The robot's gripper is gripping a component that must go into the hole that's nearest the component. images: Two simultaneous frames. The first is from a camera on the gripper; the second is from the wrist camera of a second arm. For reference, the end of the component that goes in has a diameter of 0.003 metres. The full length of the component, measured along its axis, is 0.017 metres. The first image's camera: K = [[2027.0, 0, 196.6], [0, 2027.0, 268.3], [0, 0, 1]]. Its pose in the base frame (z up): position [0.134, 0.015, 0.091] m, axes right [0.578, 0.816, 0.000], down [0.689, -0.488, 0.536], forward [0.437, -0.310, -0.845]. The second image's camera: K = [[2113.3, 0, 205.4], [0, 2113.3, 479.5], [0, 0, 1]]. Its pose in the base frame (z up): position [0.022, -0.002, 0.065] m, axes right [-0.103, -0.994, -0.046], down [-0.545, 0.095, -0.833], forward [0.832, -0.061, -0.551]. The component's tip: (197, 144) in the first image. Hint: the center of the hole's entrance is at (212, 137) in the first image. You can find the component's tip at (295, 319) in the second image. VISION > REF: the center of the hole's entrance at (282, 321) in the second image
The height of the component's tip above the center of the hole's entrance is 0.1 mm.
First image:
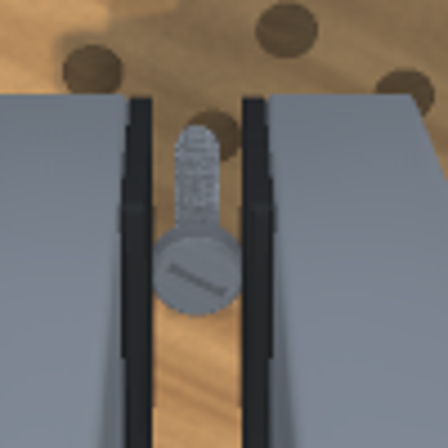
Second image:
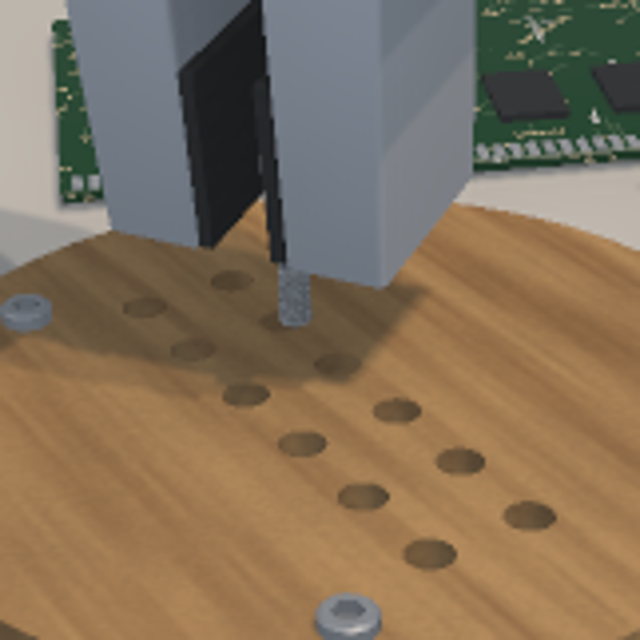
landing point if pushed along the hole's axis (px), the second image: (295, 321)
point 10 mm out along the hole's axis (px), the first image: (213, 212)
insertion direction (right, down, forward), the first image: [0.00, -0.54, 0.84]
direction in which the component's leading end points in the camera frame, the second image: [0.05, 0.83, 0.55]
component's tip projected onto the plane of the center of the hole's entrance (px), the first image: (197, 143)
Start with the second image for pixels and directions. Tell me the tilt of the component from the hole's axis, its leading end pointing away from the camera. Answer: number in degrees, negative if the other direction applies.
0
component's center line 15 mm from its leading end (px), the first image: (197, 261)
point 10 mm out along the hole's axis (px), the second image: (279, 222)
